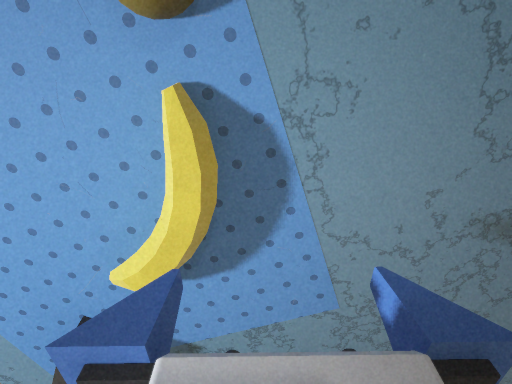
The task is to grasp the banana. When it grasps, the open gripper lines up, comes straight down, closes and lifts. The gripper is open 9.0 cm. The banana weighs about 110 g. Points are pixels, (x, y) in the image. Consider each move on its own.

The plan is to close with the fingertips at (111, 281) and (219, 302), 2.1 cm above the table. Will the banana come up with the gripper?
No

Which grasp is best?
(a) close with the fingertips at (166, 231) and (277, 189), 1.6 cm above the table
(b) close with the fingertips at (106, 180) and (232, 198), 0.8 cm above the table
(b)

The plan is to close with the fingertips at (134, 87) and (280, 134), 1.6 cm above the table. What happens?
It slips out as the fingers close.

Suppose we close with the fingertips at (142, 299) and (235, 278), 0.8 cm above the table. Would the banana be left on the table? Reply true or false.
true

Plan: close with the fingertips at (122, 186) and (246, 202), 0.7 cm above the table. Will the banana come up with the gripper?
Yes.

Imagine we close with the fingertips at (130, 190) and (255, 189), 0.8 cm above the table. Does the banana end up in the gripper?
Yes.
